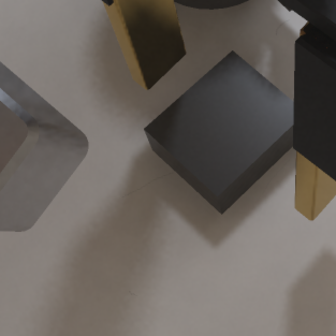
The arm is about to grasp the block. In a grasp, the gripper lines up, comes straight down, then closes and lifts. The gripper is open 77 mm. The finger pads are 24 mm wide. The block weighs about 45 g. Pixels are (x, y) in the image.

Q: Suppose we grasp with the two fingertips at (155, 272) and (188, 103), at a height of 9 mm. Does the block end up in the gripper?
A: No
